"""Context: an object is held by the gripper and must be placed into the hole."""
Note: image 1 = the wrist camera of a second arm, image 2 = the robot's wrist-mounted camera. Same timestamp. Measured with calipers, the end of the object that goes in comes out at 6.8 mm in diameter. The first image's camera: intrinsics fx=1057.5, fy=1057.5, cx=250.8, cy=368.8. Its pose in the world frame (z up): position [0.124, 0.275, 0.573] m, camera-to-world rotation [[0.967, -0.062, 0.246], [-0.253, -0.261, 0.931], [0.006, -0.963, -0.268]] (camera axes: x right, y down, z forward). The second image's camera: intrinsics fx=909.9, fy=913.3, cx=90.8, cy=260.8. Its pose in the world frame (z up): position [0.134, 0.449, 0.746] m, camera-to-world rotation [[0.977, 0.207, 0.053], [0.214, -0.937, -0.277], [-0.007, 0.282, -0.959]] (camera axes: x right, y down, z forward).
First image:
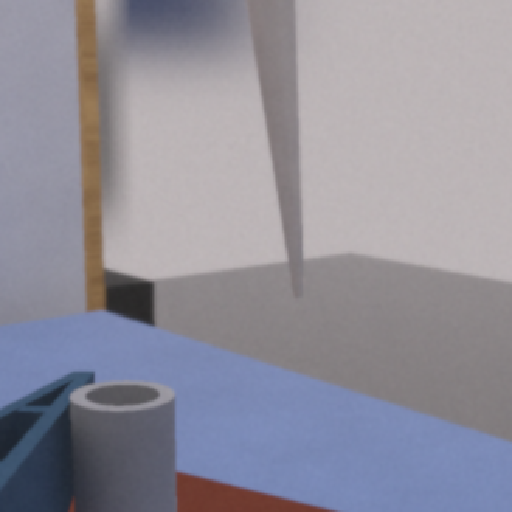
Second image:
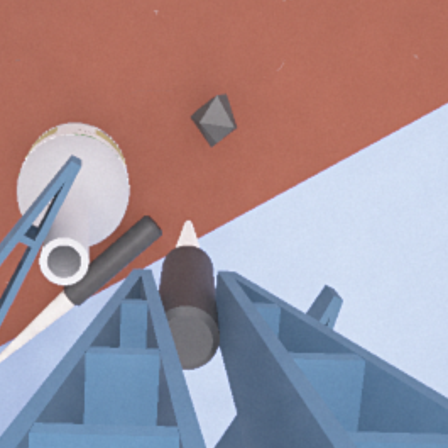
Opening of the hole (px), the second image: [64, 261]
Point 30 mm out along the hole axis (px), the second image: [58, 302]
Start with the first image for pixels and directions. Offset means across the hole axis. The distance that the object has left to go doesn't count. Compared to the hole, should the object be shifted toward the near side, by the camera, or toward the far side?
Toward the near side, 22.1 mm.
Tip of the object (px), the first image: [299, 296]
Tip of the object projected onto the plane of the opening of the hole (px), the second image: [185, 216]
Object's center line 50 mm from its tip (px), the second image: [187, 278]
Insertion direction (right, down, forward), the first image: [-0.01, 0.96, 0.27]
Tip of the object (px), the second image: [188, 223]
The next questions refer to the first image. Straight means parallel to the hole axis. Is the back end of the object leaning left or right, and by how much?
Left, 6°
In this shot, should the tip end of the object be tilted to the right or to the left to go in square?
It should be tilted to the left.
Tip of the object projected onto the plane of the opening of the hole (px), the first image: [298, 345]
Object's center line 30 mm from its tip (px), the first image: [276, 57]
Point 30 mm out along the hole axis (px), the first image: [115, 117]
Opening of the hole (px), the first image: [122, 394]
